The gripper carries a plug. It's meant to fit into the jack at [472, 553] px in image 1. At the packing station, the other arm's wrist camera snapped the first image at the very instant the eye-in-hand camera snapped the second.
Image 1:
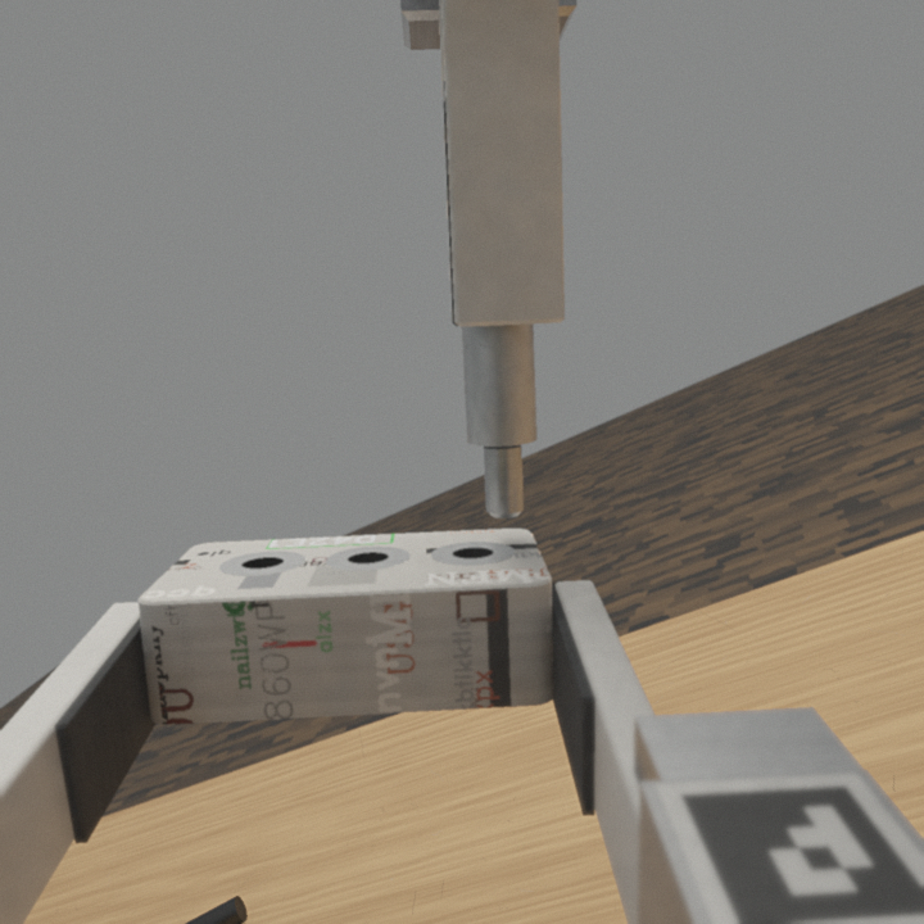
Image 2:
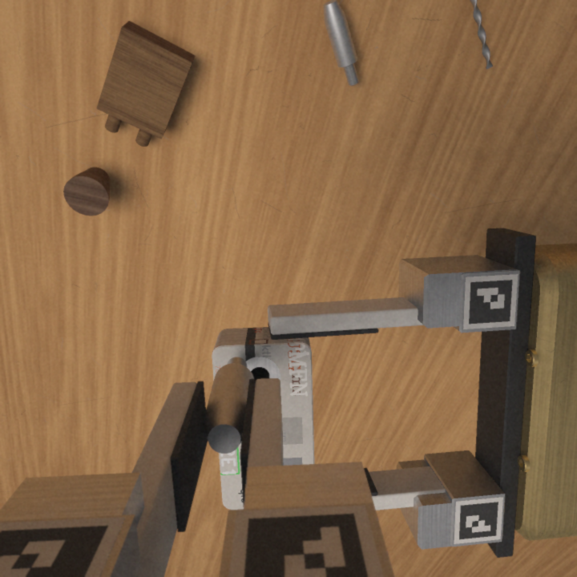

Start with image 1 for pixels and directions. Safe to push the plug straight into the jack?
No. Move the plug 4.8 mm to the left and 6.0 mm toward the viewer. Then push it straight in.
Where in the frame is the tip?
(505, 514)
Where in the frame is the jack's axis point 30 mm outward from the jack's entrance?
(464, 336)
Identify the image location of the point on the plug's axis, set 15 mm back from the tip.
(501, 412)
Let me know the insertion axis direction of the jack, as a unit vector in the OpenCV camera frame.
[0.04, 0.98, 0.17]
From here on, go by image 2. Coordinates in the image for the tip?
(237, 365)
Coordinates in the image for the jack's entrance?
(259, 376)
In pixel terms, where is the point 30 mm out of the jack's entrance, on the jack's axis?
(255, 428)
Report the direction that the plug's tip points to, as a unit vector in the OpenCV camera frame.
[-0.03, -0.24, 0.97]
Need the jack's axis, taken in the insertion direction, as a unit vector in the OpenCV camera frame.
[-0.02, -0.23, 0.97]
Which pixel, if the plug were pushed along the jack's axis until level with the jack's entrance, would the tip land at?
(238, 360)
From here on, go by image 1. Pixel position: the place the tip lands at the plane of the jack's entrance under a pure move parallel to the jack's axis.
(506, 540)
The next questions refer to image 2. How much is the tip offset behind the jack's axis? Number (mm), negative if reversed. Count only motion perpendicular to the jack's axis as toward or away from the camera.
-4.0
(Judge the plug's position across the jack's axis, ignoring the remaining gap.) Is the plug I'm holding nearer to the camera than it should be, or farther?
It's nearer than it should be.
